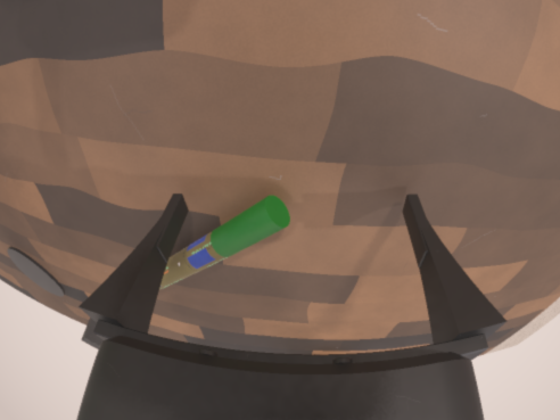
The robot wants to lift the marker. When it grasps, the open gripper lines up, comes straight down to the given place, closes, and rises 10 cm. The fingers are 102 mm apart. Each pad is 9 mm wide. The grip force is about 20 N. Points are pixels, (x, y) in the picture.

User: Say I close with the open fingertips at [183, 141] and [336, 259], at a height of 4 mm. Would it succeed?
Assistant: Yes
